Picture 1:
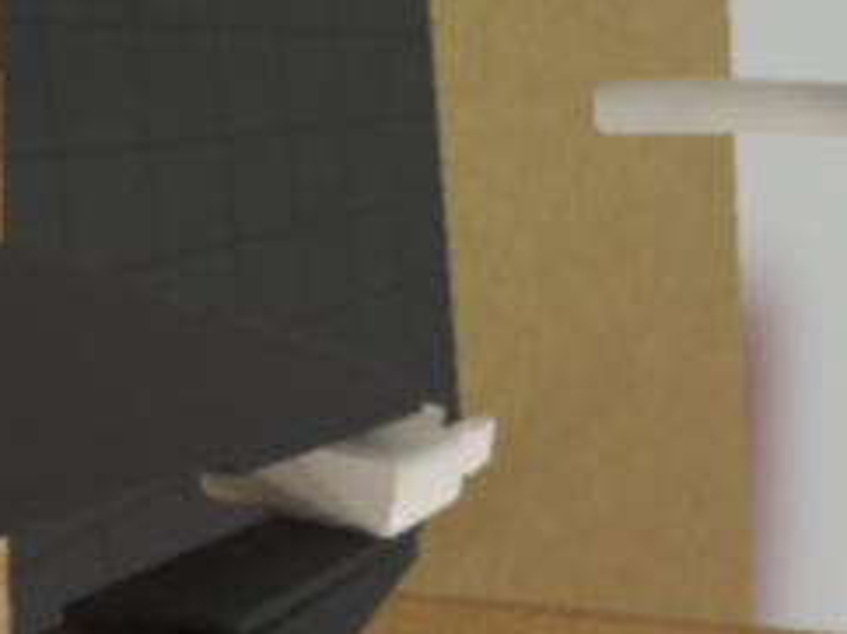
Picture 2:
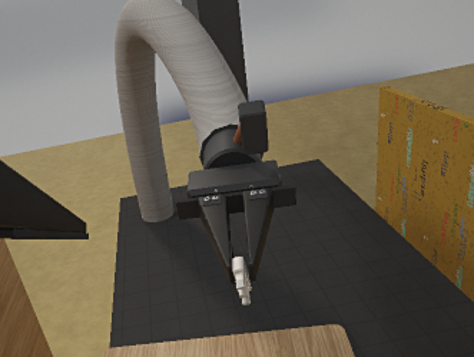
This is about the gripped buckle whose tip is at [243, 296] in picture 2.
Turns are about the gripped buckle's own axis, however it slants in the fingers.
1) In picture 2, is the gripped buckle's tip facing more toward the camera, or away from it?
Toward
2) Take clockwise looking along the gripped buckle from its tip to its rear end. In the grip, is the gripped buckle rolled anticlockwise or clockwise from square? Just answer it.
Anticlockwise
